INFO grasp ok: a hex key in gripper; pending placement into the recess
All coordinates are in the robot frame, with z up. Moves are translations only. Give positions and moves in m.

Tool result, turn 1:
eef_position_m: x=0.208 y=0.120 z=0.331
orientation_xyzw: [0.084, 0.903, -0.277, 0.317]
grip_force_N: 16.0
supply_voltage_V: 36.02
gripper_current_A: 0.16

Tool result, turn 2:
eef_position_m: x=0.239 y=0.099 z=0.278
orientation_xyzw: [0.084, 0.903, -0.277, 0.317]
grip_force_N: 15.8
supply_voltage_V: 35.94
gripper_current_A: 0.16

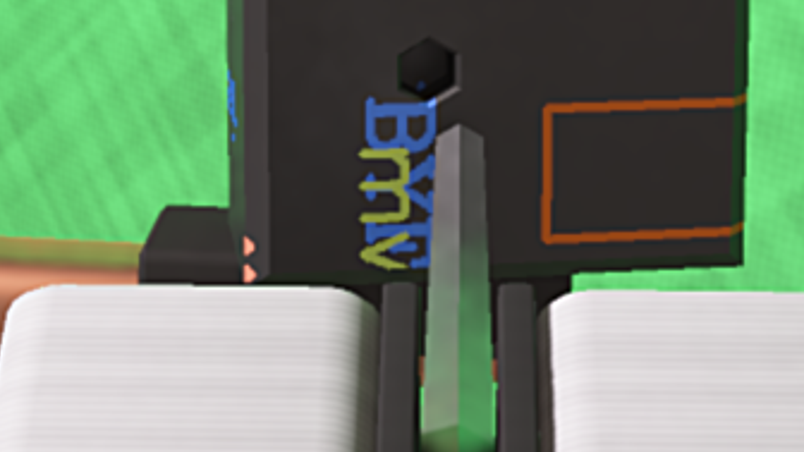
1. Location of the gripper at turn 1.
x=0.208 y=0.120 z=0.331

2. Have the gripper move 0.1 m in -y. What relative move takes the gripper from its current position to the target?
x=0.000 y=-0.100 z=0.000
